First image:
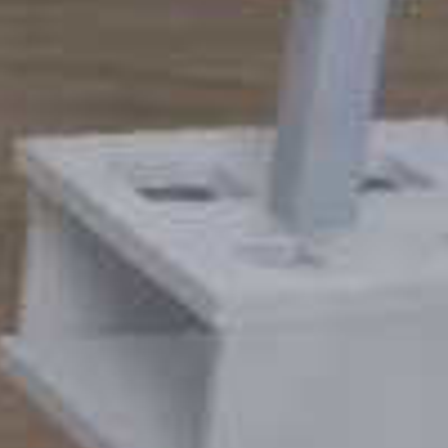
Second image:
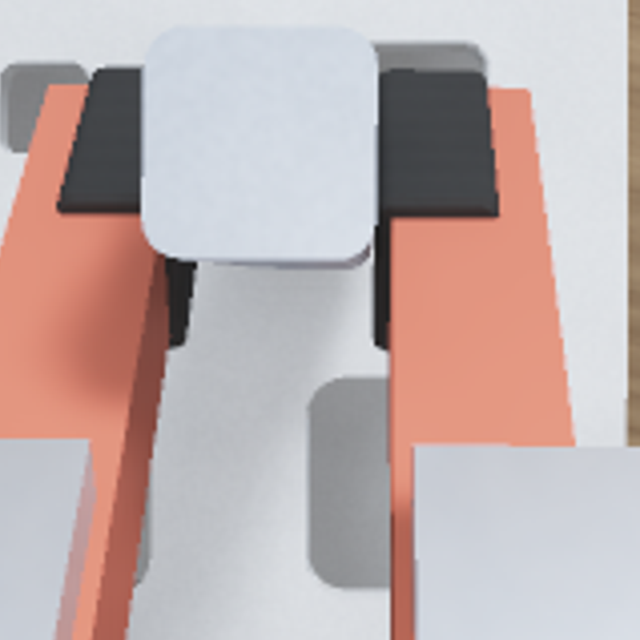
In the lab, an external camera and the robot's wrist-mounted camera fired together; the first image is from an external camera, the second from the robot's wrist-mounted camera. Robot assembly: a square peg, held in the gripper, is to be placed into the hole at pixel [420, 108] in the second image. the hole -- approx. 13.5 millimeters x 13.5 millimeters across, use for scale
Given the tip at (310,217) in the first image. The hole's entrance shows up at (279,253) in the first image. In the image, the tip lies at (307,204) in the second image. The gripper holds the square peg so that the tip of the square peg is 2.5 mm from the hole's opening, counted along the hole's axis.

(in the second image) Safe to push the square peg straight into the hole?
Not yet. Shift the square peg 12 mm right and 10 mm up in the image. Then slide it straight in.
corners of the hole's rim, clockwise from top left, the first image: (228,242), (294,238), (331,264), (264,269)
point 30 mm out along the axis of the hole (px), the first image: (302,92)
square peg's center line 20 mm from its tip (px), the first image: (325,111)
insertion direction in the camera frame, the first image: [-0.09, 0.92, 0.37]
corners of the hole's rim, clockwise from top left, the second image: (355,43), (485,44), (485,174), (354,173)
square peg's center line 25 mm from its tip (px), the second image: (298,192)
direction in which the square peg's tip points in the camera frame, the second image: [0.00, -0.03, 1.00]
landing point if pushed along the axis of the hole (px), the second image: (307,205)
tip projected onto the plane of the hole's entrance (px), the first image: (308,230)
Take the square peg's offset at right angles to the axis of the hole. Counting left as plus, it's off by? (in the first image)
-5 mm
